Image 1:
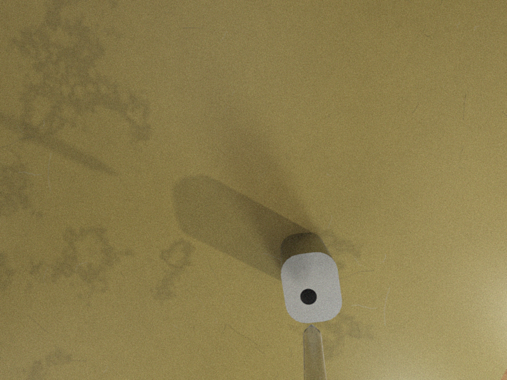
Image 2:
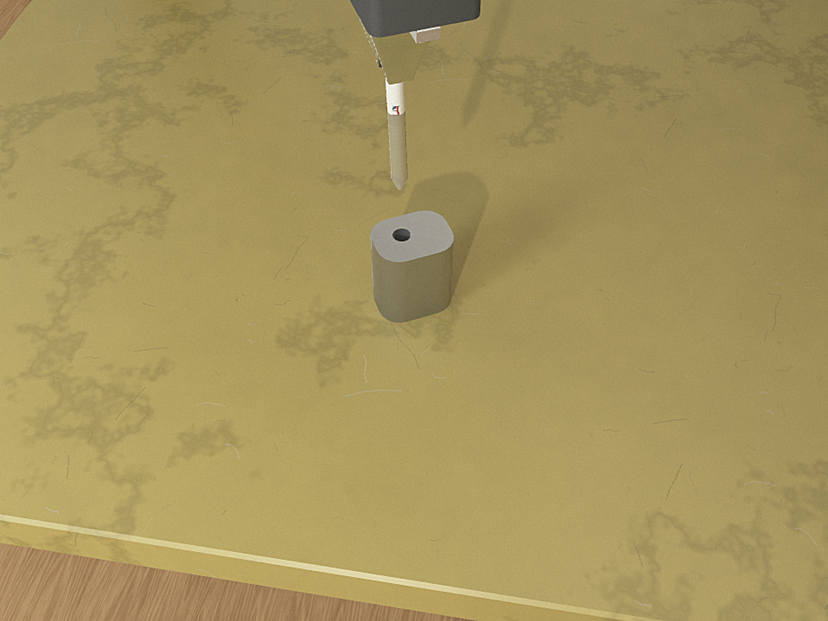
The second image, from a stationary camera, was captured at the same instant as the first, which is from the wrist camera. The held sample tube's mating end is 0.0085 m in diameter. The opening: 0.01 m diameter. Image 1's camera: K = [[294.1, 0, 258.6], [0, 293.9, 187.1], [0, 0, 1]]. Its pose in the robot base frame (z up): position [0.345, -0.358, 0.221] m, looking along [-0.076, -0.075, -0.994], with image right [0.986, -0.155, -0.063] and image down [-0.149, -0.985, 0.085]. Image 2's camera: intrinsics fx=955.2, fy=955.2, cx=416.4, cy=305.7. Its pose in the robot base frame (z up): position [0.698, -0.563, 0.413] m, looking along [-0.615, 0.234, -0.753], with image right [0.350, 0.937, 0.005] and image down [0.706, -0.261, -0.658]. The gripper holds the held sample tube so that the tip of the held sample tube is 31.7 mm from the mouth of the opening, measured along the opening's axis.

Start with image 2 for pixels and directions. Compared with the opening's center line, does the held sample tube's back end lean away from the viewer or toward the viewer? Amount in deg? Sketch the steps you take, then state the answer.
If it were straight, the held sample tube would be seen about 48° from end-on
It's seen about 52° from end-on
Its back end leans 52 - 48 = 4° away from the viewer, so its leading end points toward the viewer
Final answer: Away, 4 deg
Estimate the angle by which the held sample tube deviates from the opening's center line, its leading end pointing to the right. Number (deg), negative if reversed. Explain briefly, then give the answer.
Leading end at (400, 188)
50 mm back along its center line: (396, 105)
If it were straight, that would be at (399, 110)
The difference has a component of 3.0 px to the left
At about 2.09 px/mm, that's 3.0 / 2.09 = 1.4 mm
Its back end leans asin(1.4 / 50) = 2° that way, so its leading end points to the right
Final answer: 2
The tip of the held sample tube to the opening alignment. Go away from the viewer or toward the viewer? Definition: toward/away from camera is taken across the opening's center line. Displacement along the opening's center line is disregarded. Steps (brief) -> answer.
Image 2: leading end at (400, 188), opening at (401, 235)
Image 1: leading end at (311, 326), opening at (308, 296)
Let g be the gap along the axis, d the offset away from image 2's camera, and s the offset to the right in image 2
s ≈ -0.6 mm
In image 2 it looks 23.8 mm out along the axis: 0.71 g + 0.7 d = 23.8
In image 1 it looks -1.8 mm across the axis (right is positive): -0.92 d + 0.4 s = -1.8
Solving: g = 31.8 mm, d = 1.7 mm
Final answer: Toward
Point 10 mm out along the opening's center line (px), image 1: (310, 304)
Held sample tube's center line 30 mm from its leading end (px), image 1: (314, 369)
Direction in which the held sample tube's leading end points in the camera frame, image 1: [0.14, -0.10, 0.99]
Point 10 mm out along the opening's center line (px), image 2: (401, 221)
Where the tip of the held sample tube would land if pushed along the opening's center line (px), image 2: (400, 232)
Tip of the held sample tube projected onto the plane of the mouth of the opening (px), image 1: (305, 297)
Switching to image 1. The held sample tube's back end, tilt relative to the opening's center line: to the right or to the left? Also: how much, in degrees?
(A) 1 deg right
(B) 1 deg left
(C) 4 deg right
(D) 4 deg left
D
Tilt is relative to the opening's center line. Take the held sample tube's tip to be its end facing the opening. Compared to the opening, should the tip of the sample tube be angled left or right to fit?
Left.
